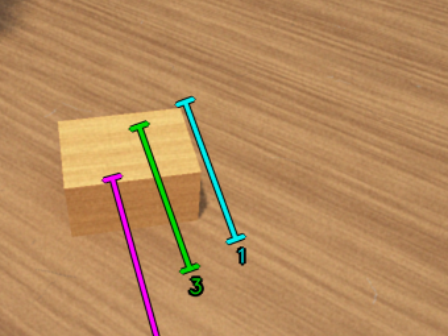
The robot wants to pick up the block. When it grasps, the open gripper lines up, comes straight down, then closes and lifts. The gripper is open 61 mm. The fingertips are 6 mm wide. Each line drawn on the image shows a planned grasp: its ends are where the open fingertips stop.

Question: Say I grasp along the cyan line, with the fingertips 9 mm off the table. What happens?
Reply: The fingers miss it, and close on air.
